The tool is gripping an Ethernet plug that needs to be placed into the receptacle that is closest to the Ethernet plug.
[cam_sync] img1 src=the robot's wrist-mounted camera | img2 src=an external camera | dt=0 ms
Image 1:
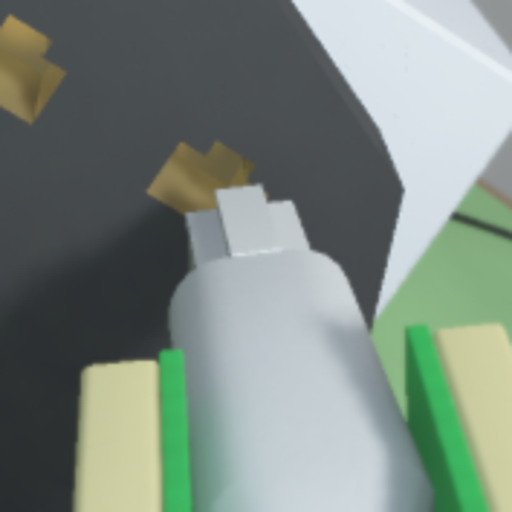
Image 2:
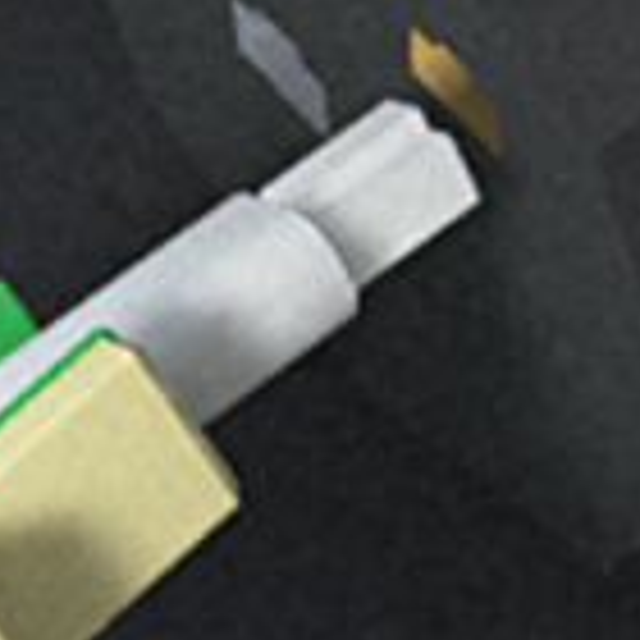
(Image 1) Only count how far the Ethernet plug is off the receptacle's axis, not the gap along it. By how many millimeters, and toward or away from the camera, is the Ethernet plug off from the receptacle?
2.3 mm away from the camera.

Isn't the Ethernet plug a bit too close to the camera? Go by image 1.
No

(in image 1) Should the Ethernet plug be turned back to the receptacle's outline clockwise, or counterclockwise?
clockwise

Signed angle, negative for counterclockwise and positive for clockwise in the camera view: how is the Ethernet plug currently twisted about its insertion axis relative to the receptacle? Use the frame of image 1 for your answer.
-37°

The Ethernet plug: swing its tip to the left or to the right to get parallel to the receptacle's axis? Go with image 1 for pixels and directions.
right

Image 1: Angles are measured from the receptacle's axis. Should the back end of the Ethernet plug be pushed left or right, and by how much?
Left, 4°
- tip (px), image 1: (240, 234)
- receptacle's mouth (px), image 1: (208, 193)
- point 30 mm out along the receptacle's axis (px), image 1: (220, 344)
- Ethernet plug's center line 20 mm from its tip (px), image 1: (267, 332)
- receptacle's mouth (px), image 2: (455, 92)
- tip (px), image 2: (430, 156)
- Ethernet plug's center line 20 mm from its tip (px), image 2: (253, 284)
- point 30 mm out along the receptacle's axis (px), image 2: (182, 283)
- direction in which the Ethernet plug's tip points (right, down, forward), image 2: [0.74, -0.51, 0.44]
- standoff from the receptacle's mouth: 5.9 mm
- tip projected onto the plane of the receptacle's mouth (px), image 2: (483, 119)
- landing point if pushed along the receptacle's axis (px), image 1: (237, 208)
